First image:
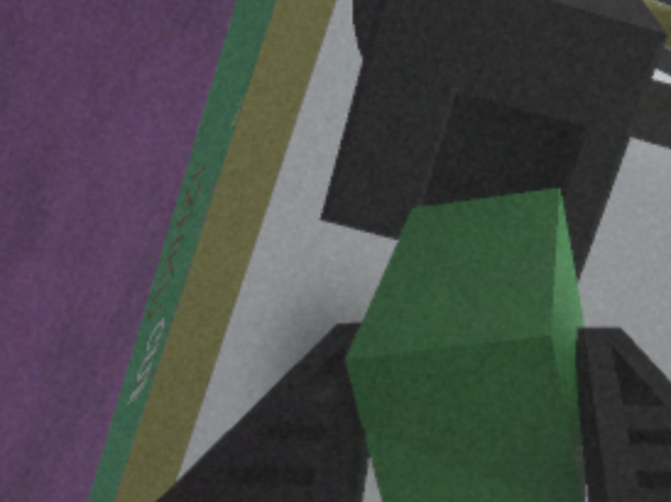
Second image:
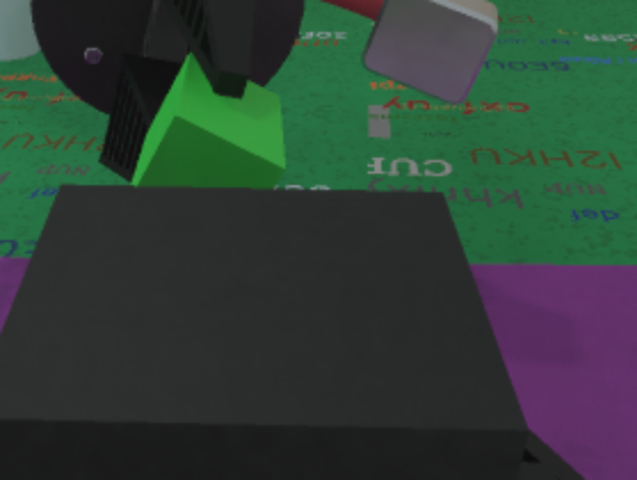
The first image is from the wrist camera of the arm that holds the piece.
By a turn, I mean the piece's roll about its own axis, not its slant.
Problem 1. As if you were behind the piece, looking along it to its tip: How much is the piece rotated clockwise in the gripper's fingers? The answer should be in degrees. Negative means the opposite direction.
-12
